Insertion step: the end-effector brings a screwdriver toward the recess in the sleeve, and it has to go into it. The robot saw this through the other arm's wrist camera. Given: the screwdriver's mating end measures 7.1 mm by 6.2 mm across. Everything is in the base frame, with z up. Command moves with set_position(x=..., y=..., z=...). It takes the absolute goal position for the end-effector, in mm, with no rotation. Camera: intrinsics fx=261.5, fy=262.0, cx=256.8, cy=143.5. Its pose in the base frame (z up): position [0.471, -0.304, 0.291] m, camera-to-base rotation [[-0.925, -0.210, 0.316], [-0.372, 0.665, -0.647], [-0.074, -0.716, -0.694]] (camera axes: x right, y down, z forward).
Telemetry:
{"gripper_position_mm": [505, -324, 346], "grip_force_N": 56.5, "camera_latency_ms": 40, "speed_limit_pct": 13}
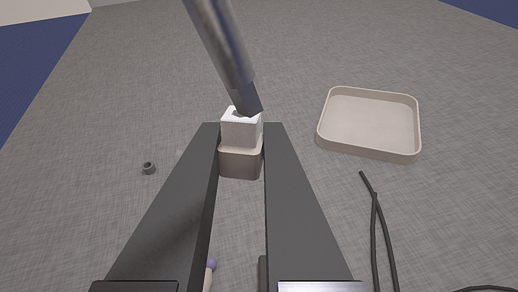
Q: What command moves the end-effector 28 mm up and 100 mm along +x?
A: set_position(x=605, y=-324, z=374)
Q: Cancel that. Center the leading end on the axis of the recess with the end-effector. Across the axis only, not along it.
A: set_position(x=518, y=-345, z=340)
